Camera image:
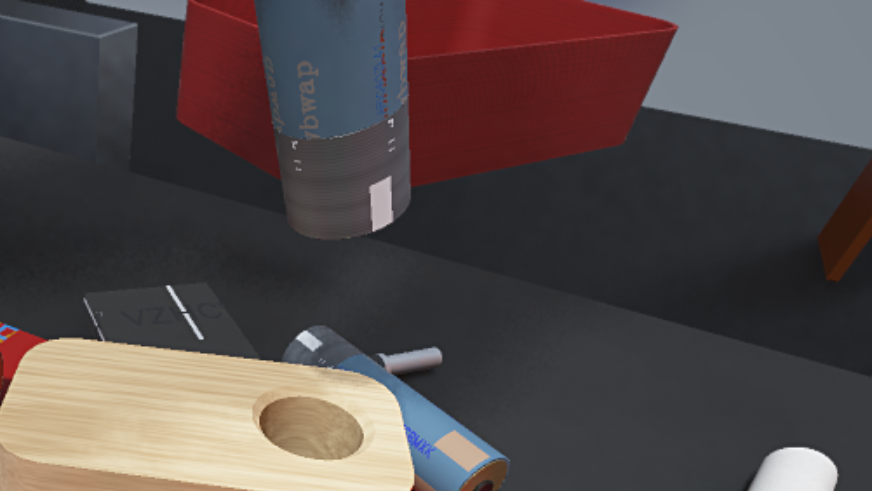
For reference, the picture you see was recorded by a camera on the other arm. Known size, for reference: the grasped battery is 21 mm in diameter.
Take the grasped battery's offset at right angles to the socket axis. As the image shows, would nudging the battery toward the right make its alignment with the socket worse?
No

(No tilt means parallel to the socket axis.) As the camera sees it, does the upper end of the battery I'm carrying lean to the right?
No

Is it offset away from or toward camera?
Away

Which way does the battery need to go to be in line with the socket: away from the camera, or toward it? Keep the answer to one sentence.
It needs to go toward the camera.

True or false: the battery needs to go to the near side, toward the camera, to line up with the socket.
True

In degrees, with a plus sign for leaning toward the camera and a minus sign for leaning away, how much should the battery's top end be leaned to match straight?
-11.4°

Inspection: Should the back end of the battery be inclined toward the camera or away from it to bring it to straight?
The back end should be inclined 11.4° away from the camera.

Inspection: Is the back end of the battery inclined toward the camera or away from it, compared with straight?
The back end is inclined 11.4° toward the camera.
